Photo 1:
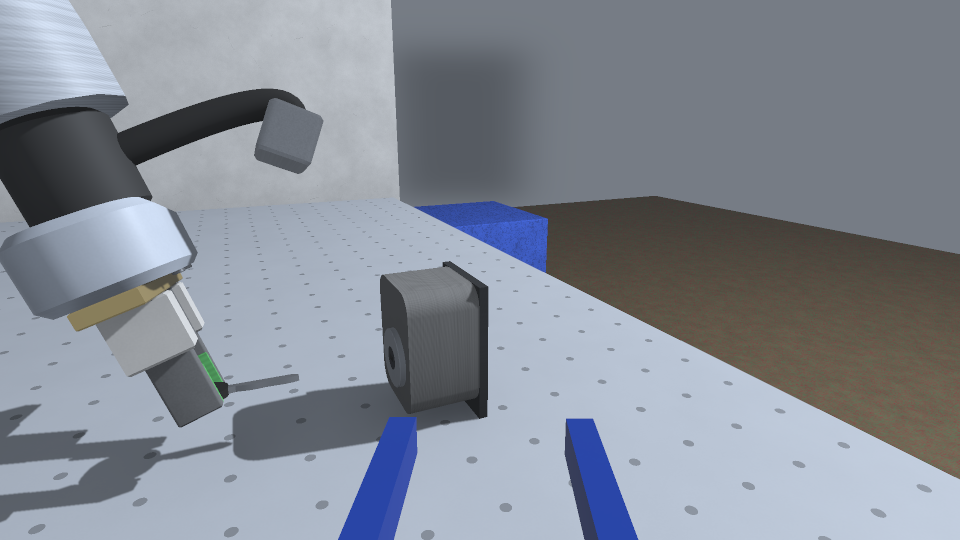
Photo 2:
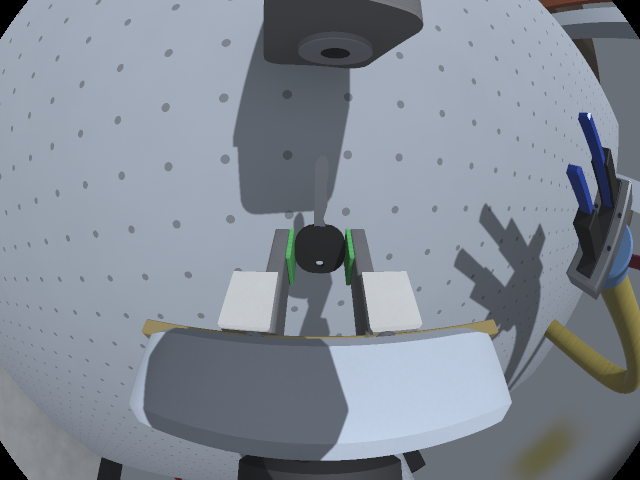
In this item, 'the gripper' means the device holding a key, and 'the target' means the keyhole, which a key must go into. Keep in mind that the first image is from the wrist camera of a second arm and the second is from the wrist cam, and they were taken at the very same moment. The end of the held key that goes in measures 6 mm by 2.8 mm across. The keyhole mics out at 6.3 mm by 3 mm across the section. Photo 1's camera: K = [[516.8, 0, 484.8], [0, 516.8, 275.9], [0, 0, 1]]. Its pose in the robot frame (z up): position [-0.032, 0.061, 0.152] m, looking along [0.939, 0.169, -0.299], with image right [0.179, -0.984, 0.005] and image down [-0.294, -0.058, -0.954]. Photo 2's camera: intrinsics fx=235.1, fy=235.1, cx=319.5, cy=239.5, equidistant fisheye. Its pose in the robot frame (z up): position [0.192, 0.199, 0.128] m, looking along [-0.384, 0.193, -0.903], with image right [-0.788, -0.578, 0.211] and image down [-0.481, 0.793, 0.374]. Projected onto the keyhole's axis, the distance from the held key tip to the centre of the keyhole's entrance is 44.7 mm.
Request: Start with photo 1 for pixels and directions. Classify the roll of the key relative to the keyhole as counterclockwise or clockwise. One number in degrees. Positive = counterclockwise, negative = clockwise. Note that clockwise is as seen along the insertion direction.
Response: 12

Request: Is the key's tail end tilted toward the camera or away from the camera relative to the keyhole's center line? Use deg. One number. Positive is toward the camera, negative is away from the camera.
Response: -1

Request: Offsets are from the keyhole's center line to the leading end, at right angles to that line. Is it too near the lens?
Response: No

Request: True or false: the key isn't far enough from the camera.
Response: False

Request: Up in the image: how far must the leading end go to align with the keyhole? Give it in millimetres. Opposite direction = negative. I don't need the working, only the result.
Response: 0.6
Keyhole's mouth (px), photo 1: (391, 357)
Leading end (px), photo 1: (298, 377)
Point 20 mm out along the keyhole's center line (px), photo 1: (351, 365)
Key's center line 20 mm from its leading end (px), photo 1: (253, 385)
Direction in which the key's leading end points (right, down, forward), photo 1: [0.91, -0.11, 0.39]
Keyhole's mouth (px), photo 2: (335, 53)
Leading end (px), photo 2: (322, 155)
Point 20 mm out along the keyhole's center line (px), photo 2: (335, 97)
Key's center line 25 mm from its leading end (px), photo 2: (321, 213)
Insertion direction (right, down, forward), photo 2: [0.01, -0.92, -0.38]
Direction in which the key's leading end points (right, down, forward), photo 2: [0.03, -0.93, -0.37]
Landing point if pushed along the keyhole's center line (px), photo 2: (323, 54)
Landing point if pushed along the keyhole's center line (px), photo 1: (389, 359)
